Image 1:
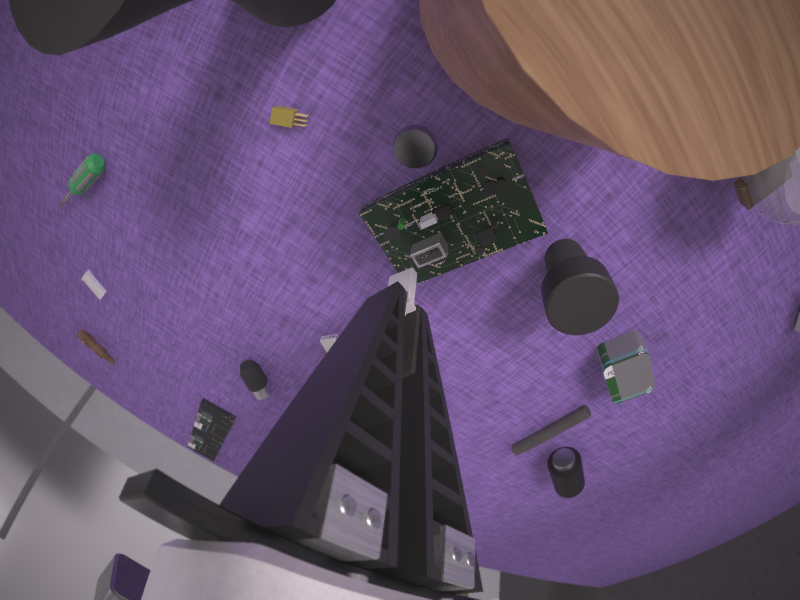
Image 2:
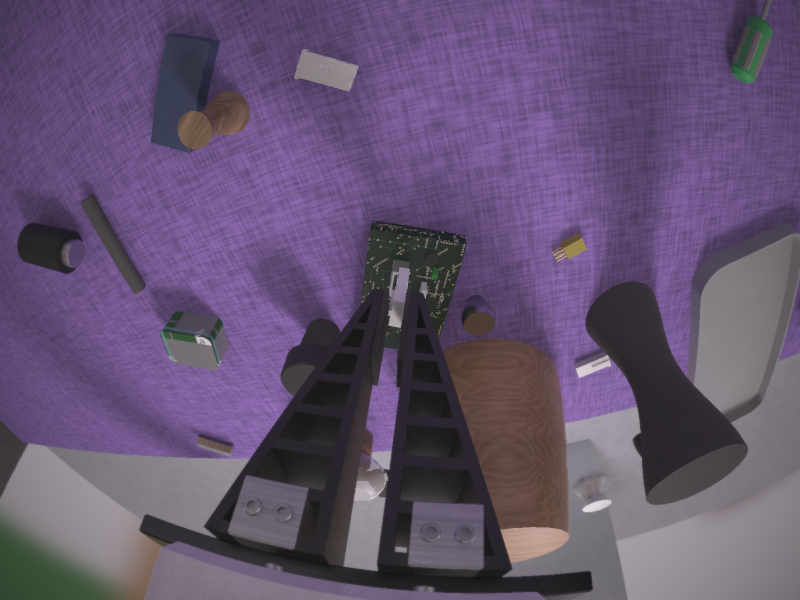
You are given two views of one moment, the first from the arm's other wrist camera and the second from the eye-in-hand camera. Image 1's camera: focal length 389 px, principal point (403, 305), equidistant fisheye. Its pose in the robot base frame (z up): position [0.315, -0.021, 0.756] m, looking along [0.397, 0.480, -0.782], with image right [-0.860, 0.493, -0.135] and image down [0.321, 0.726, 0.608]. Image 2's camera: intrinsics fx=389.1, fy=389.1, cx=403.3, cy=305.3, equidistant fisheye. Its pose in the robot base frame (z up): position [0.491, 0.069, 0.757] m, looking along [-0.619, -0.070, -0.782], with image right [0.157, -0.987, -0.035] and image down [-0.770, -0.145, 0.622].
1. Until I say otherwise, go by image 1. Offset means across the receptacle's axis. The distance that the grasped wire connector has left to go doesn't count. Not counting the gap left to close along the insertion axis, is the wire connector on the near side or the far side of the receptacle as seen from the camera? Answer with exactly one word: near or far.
far

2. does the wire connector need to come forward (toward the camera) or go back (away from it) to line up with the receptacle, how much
forward, 7 mm

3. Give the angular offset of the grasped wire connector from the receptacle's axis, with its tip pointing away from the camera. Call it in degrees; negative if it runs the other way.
-1.2

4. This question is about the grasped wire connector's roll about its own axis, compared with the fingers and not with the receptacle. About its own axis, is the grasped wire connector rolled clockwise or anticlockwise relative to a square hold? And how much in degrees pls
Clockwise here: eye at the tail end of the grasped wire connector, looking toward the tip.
clockwise, 8.1°

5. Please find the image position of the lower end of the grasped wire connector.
(403, 275)

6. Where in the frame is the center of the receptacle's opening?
(428, 256)

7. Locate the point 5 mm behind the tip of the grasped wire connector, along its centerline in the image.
(402, 281)

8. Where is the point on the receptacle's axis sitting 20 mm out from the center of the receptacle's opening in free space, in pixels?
(424, 278)

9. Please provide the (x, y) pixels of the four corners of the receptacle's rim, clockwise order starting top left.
(413, 256), (438, 246), (443, 255), (419, 265)

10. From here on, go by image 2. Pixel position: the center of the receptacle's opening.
(398, 285)

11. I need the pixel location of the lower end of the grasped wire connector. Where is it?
(402, 278)

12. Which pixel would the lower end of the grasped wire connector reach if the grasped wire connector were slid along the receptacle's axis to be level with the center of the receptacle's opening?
(403, 266)

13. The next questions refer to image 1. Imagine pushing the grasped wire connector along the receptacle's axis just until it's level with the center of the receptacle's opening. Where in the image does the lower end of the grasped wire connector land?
(406, 263)
